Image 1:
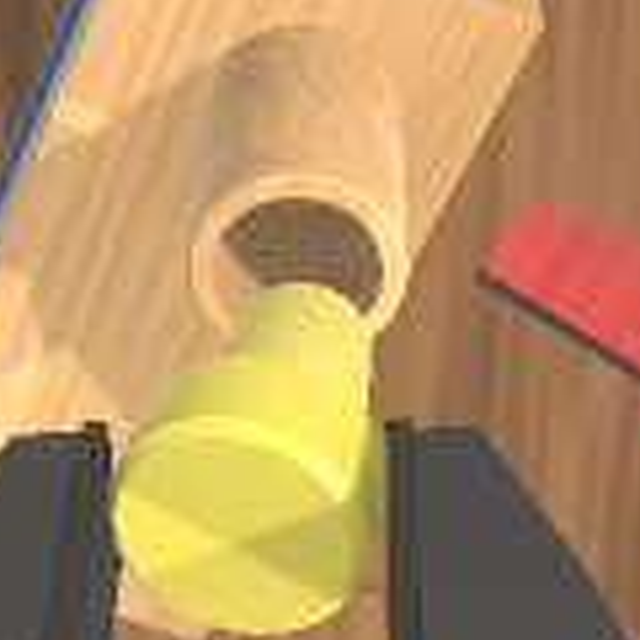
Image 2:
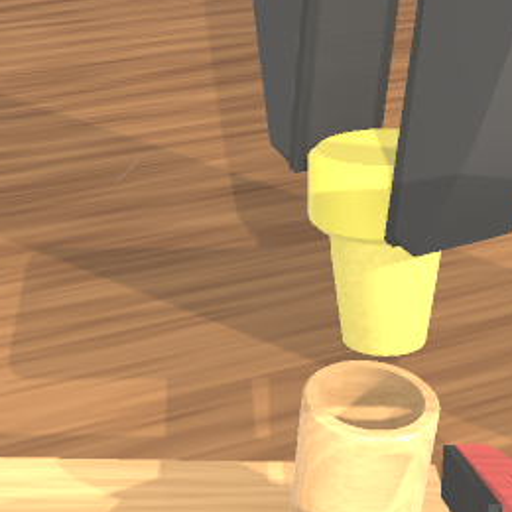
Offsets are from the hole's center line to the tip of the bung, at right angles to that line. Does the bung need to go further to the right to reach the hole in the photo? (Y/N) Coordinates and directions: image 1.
N
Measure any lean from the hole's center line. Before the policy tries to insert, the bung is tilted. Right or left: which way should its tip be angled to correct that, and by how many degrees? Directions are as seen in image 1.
Left, 10 degrees
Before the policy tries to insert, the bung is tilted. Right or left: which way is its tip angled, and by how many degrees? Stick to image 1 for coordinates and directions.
Right, 10 degrees
